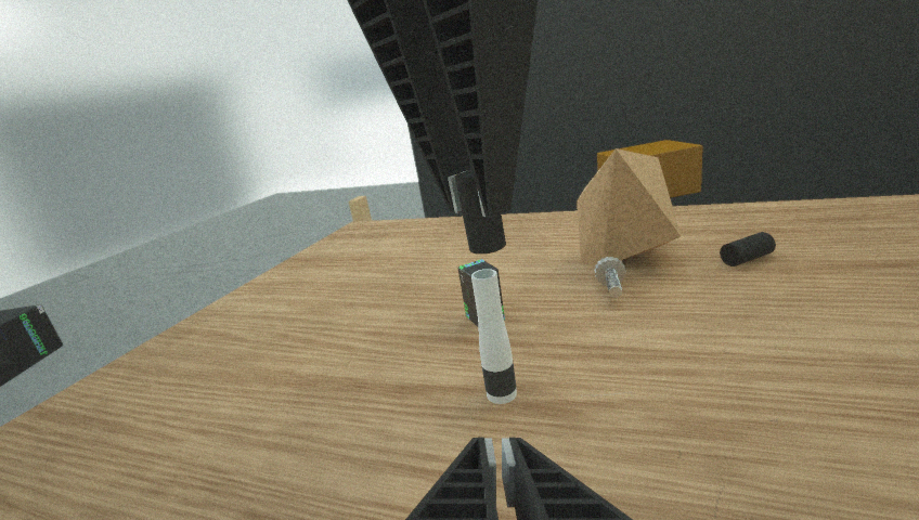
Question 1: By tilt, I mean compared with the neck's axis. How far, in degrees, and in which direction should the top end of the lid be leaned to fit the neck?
2° to the right

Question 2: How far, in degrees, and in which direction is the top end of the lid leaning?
2° to the left

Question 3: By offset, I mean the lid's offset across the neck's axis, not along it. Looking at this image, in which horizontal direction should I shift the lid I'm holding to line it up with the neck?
To the left.

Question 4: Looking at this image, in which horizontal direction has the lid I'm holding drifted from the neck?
To the right.

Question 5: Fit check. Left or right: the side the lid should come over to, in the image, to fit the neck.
Left
